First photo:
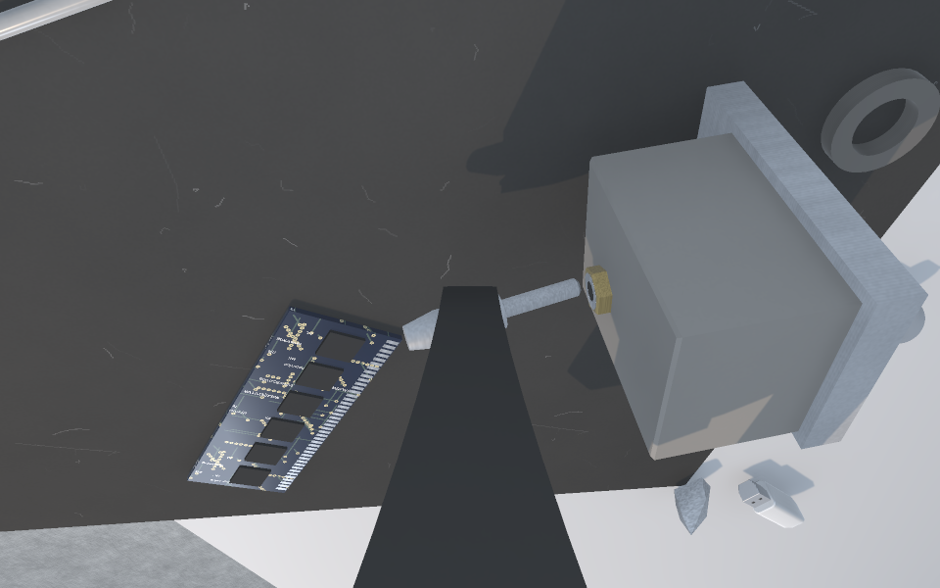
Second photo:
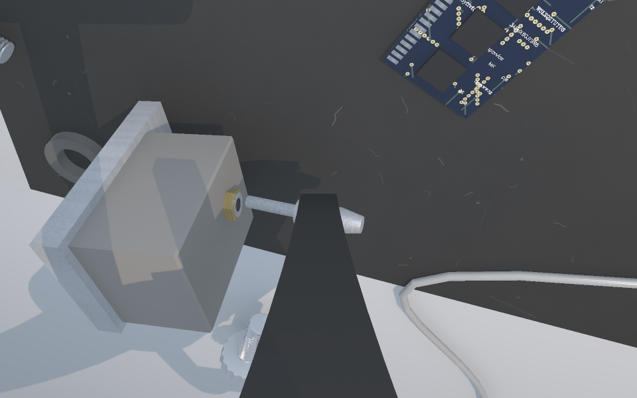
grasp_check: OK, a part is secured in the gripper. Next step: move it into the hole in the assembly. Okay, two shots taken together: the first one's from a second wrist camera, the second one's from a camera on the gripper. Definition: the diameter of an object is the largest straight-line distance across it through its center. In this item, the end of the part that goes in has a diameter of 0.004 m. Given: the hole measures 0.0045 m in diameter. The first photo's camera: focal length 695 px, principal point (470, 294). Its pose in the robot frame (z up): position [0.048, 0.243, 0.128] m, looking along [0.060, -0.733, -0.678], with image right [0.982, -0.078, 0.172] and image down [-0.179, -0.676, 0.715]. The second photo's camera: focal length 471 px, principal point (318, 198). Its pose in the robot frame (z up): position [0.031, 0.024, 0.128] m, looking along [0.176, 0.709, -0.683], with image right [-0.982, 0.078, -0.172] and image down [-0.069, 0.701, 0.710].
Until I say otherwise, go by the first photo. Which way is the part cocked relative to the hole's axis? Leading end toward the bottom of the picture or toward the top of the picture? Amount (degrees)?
Up, 6°

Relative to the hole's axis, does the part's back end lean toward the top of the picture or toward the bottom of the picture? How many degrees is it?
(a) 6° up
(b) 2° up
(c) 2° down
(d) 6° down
d

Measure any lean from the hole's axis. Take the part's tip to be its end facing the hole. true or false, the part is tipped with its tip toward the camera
false

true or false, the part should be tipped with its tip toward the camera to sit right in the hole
true

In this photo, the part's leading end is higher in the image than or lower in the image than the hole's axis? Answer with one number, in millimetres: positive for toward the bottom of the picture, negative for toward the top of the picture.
-1.5

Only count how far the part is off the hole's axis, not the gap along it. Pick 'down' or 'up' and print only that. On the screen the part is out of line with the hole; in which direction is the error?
up

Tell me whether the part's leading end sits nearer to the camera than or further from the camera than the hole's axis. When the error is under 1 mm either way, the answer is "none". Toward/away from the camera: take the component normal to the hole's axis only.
Further

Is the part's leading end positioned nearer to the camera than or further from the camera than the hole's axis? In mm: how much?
Further, 1.3 mm
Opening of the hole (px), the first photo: (590, 291)
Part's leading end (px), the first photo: (578, 286)
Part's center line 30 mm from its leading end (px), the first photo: (447, 326)
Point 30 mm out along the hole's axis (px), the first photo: (453, 316)
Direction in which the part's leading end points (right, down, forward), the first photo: [0.94, -0.28, 0.17]
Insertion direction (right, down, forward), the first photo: [0.98, -0.18, 0.06]
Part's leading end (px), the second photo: (246, 201)
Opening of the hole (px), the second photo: (238, 204)
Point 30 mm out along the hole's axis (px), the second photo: (329, 211)
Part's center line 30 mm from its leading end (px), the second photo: (333, 219)
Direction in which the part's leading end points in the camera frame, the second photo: [-0.94, -0.19, 0.27]
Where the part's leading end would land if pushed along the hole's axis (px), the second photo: (240, 200)
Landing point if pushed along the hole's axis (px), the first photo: (587, 284)

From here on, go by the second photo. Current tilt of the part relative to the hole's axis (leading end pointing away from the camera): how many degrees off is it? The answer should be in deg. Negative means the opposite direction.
6

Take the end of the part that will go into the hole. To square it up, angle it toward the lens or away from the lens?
Toward the lens
